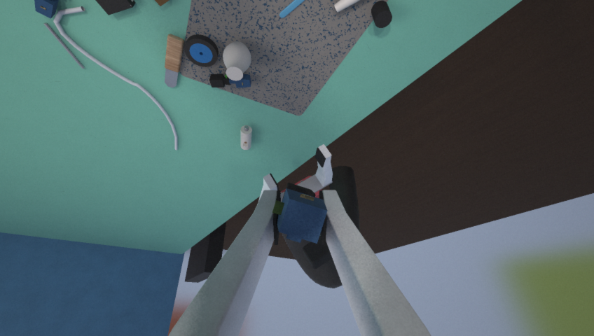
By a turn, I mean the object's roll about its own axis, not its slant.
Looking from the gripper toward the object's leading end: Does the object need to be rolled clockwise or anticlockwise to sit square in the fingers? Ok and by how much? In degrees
18 deg anticlockwise
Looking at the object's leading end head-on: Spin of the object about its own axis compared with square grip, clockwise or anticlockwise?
Anticlockwise
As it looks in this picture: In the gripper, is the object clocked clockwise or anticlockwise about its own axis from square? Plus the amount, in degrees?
18 deg clockwise
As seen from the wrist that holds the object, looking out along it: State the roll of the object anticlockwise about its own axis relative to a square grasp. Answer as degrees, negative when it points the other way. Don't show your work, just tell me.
-18
